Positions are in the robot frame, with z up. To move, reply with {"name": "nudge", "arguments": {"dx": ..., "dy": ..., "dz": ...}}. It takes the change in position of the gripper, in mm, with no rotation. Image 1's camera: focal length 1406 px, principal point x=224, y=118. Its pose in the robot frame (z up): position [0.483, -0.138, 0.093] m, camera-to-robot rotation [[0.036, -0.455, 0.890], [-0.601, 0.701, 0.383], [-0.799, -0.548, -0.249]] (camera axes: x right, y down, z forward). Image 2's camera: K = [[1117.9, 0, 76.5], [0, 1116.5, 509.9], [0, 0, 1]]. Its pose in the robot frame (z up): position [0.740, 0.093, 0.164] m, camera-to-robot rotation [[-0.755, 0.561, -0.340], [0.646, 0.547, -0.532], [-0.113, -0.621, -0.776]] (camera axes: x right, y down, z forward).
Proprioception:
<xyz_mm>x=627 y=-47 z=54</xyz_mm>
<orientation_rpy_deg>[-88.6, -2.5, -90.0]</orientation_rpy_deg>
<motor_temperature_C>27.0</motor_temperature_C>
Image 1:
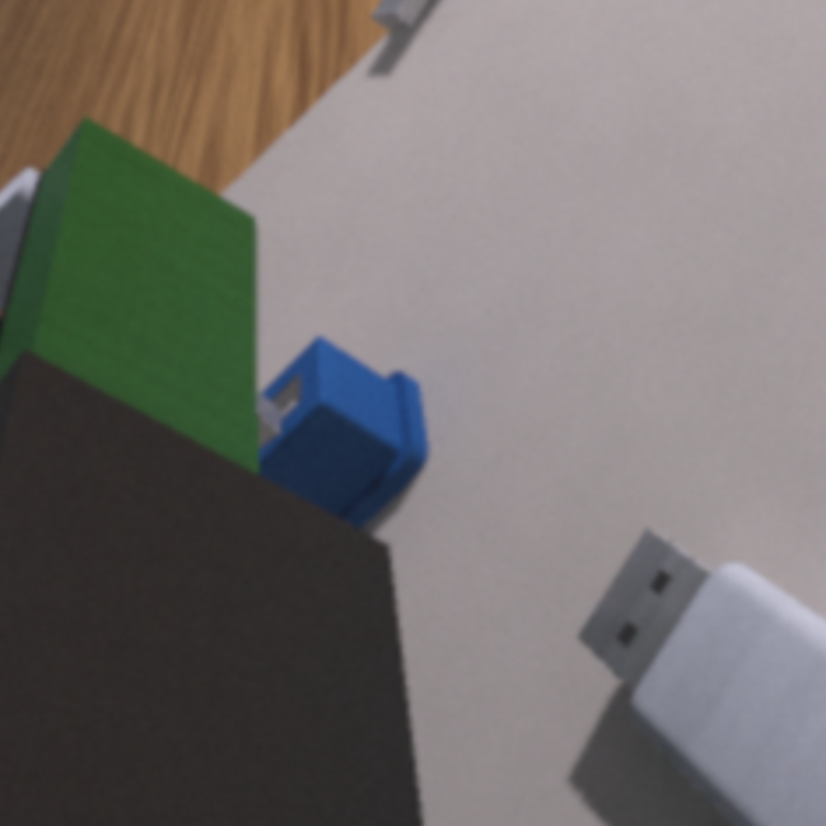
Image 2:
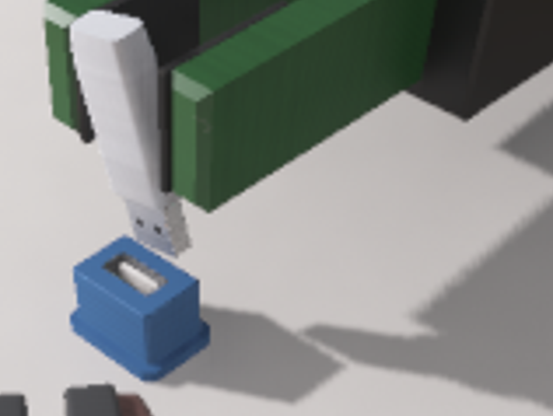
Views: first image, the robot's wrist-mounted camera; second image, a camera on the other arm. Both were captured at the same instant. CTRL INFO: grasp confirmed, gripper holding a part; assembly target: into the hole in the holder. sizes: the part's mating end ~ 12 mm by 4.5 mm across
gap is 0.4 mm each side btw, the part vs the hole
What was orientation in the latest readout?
[-88.6, -2.5, -90.0]
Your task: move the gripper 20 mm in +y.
{"name": "nudge", "arguments": {"dx": 0, "dy": 20, "dz": 0}}
